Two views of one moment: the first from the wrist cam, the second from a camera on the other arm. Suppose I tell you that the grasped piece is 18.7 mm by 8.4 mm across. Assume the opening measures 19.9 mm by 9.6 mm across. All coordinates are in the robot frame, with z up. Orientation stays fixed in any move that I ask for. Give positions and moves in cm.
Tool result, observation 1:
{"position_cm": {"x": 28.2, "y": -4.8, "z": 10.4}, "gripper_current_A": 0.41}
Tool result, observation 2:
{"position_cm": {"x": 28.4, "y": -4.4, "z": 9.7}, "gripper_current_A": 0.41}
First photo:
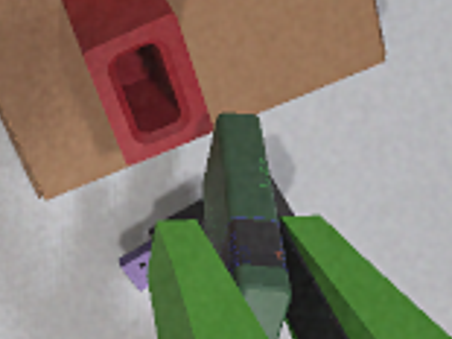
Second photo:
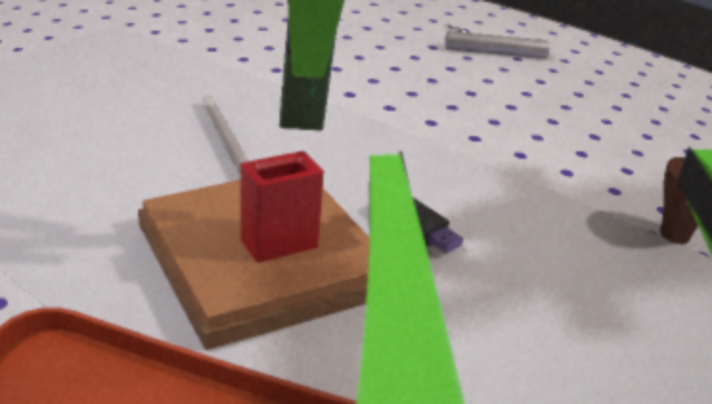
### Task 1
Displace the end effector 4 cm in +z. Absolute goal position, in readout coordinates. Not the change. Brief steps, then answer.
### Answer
Now at {"x": 28.4, "y": -4.4, "z": 9.7}
Move by {"x": 0.0, "y": 0.0, "z": 4.0}
x: 28.4 + 0.0 = 28.4
y: -4.4 + 0.0 = -4.4
z: 9.7 + 4.0 = 13.7
Answer: {"x": 28.4, "y": -4.4, "z": 13.7}

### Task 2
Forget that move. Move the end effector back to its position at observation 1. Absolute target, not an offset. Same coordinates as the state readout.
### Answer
{"x": 28.2, "y": -4.8, "z": 10.4}
